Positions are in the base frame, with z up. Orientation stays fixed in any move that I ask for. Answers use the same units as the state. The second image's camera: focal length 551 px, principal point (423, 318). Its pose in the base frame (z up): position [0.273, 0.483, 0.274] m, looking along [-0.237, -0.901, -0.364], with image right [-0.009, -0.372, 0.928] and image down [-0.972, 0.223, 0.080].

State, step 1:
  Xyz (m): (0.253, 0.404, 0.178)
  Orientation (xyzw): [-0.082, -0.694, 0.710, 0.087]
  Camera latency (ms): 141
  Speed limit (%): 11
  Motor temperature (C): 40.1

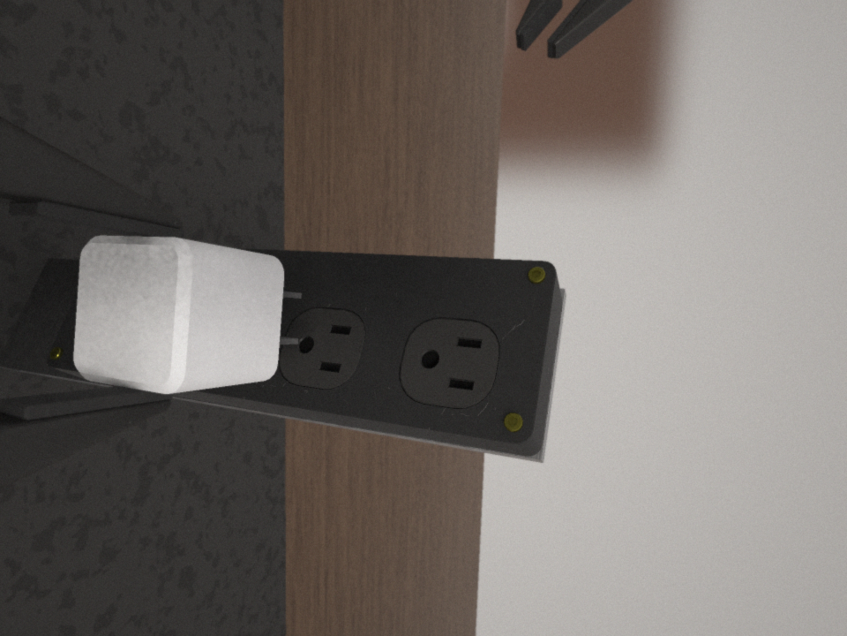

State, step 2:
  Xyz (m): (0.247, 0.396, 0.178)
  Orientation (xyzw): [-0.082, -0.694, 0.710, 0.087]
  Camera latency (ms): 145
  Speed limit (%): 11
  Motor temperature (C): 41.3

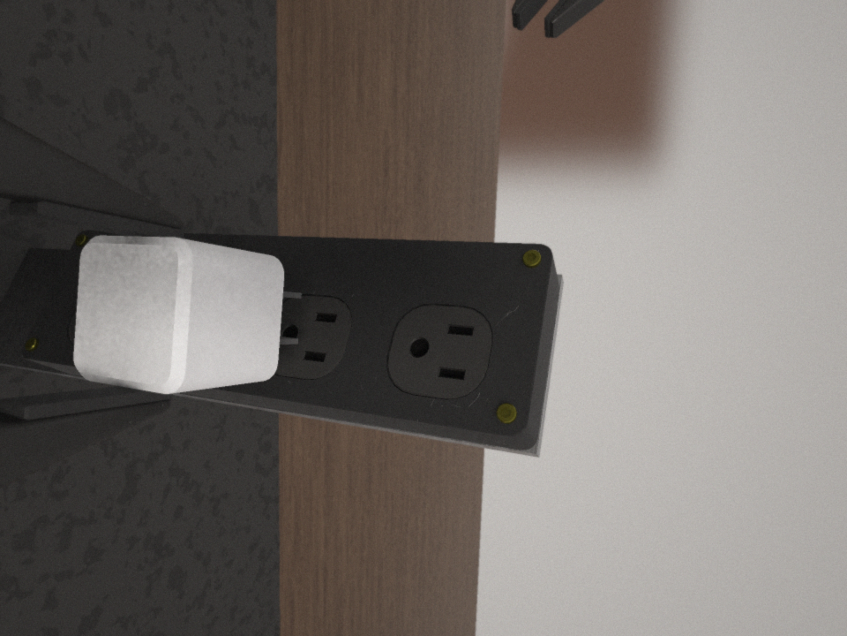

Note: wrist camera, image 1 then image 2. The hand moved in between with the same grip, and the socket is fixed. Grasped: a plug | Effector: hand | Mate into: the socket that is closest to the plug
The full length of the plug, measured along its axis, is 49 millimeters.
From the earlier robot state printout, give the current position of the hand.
(0.247, 0.396, 0.178)

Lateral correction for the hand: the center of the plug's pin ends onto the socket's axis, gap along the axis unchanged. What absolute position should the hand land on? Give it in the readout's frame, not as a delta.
(0.247, 0.396, 0.179)

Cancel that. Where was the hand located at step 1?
(0.253, 0.404, 0.178)
